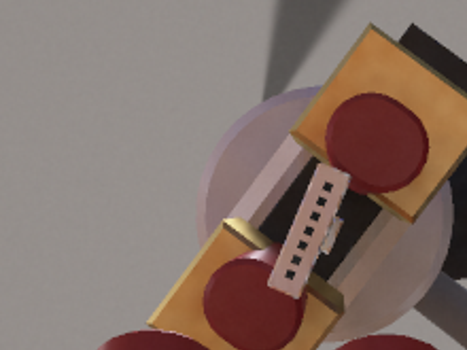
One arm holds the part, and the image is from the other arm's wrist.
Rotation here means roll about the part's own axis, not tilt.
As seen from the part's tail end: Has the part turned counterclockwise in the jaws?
no
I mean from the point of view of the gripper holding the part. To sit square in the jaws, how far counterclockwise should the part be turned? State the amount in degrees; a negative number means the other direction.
14
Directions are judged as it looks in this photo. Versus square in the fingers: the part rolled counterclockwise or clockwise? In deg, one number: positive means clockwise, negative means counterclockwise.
-14
